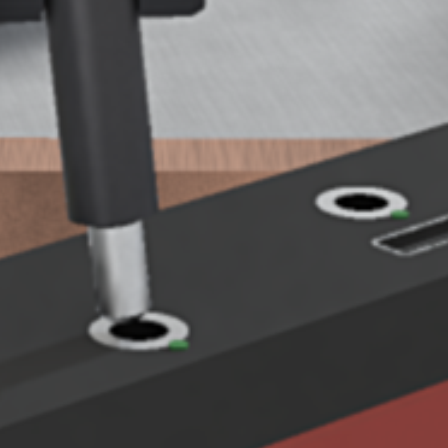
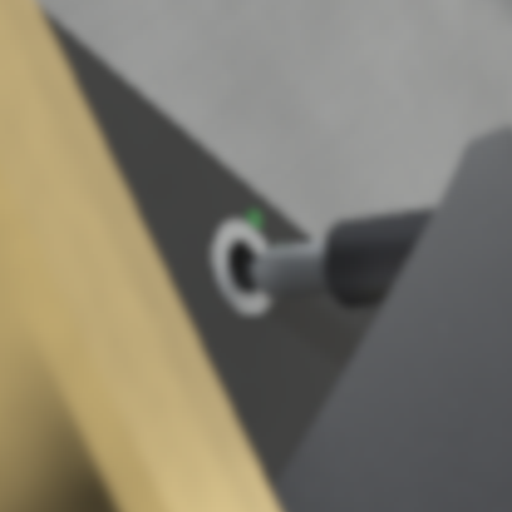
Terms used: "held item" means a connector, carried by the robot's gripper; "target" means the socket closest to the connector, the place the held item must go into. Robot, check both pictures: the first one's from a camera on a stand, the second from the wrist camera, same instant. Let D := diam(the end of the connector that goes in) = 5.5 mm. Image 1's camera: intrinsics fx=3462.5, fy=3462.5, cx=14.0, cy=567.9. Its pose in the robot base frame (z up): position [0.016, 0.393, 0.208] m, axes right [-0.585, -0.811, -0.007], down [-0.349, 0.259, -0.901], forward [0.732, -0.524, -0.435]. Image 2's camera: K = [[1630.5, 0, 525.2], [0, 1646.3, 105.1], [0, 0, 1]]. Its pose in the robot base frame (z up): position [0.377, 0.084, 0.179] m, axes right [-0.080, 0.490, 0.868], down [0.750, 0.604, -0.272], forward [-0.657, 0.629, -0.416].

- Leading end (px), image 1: (124, 316)
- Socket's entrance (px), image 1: (138, 330)
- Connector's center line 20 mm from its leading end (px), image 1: (104, 126)
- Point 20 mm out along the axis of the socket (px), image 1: (140, 144)
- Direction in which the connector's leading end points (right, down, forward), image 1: [0.11, 0.93, 0.36]
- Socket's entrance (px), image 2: (244, 267)
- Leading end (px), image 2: (264, 274)
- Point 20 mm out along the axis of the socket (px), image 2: (400, 221)
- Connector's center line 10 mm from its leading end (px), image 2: (340, 265)
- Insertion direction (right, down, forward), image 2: [-0.87, 0.27, 0.42]
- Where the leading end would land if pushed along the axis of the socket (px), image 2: (251, 278)
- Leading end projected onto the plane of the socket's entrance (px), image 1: (124, 332)

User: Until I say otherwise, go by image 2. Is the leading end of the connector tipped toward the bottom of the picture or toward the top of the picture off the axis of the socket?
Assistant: Up

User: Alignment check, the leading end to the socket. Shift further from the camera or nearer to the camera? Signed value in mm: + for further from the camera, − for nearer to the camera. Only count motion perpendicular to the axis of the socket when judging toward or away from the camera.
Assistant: -0.8

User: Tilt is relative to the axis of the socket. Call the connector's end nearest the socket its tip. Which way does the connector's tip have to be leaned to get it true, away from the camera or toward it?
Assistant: Toward

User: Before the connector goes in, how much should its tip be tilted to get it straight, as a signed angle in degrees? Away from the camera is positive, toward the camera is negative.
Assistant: -3.4°

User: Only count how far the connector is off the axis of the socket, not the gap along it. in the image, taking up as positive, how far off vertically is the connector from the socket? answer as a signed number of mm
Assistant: -1.4 mm

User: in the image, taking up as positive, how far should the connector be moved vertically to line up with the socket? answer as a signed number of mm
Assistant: +1.4 mm
